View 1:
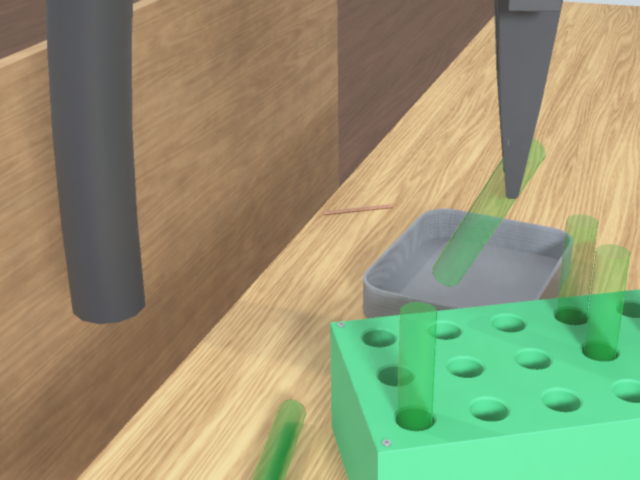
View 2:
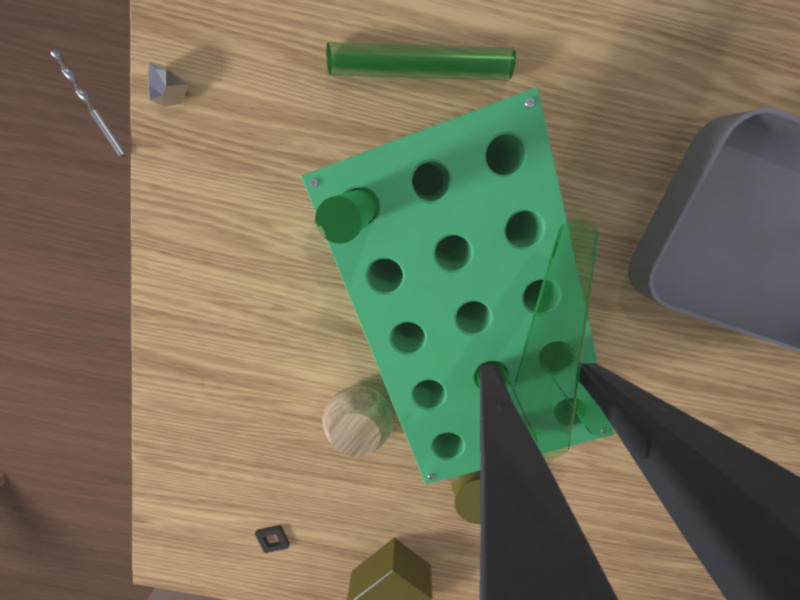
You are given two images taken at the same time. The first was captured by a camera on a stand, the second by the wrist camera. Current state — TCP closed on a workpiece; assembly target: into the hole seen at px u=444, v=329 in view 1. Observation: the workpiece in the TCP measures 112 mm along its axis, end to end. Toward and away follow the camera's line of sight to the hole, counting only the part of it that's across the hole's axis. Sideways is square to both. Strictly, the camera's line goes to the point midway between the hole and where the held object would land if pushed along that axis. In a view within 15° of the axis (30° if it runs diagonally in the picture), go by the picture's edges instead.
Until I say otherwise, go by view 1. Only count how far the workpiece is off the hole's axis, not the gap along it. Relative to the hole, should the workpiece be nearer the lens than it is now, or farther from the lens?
Nearer
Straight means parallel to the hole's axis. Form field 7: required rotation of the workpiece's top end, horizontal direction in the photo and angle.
Left, 19.7°
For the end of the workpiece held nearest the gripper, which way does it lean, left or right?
right
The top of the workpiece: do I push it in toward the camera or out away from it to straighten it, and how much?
Out away from the camera, 24.6 degrees
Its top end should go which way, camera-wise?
Away from the camera.
